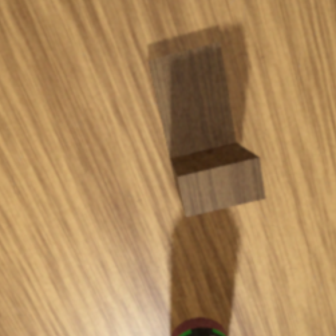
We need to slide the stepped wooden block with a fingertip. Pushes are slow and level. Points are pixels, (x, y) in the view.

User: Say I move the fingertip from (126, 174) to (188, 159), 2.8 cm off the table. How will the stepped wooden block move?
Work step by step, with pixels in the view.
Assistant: In the view, it goes mostly right.
The center of mass is at (206, 154).
The push's line passes through the center of mass.
Pushing right, through the center of mass, slides it with almost no turn.
Answer: It slides along with almost no turn.
